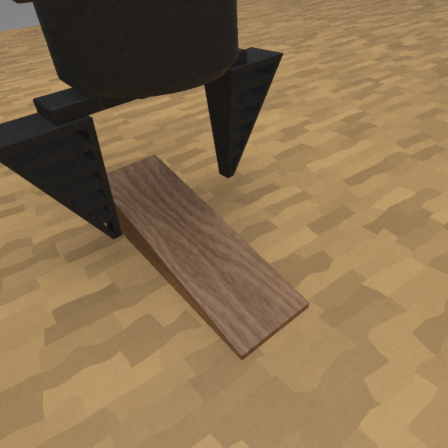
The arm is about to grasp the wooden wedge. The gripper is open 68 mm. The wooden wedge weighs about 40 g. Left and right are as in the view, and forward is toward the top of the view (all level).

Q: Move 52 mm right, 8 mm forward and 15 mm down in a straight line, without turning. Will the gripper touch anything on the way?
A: Yes.
